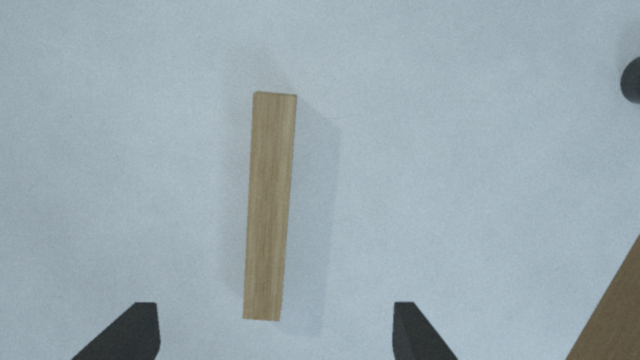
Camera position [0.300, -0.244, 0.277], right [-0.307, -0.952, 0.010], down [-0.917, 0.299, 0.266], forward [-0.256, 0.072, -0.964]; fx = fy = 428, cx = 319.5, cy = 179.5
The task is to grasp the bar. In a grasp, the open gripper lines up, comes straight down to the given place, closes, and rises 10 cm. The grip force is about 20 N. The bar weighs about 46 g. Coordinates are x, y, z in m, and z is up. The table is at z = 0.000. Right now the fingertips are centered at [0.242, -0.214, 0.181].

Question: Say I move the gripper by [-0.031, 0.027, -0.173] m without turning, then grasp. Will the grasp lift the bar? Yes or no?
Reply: Yes

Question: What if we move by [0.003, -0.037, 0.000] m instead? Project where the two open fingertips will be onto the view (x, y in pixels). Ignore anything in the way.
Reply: [291, 270] and [532, 270]

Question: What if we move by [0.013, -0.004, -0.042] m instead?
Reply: [197, 216] and [372, 216]
